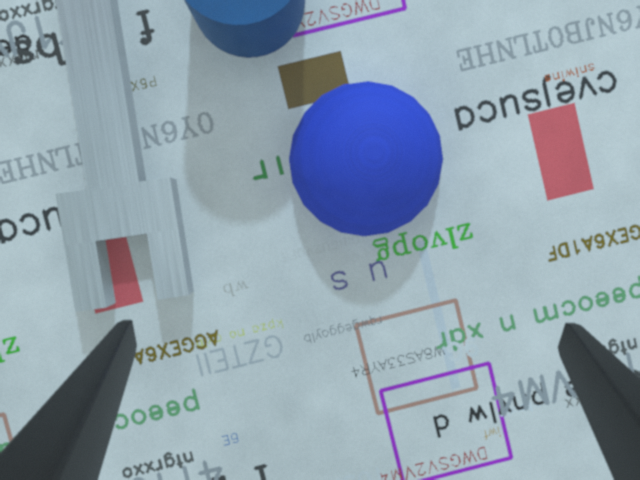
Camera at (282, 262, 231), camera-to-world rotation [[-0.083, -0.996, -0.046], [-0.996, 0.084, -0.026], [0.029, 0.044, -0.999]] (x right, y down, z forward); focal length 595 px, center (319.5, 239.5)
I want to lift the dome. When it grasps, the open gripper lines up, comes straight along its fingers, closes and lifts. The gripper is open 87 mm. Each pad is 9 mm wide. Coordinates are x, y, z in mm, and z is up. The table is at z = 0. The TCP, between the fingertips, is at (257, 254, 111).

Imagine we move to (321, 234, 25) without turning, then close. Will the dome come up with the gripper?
No.
